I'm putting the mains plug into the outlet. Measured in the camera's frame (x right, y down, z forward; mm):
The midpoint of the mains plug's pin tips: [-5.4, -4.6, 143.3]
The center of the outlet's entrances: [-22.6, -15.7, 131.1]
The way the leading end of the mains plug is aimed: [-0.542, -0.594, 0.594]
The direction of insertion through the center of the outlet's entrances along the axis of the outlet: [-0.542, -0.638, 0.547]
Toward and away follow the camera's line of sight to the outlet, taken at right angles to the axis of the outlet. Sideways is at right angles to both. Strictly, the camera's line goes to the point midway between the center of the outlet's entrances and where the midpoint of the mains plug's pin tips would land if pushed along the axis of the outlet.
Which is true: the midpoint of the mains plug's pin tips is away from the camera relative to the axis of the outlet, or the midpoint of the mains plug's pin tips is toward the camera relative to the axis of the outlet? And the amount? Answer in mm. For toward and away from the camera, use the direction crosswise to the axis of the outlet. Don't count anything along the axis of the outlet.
away, 21 mm
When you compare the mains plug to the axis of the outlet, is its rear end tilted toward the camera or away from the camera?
toward
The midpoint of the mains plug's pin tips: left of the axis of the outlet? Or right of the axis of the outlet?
right
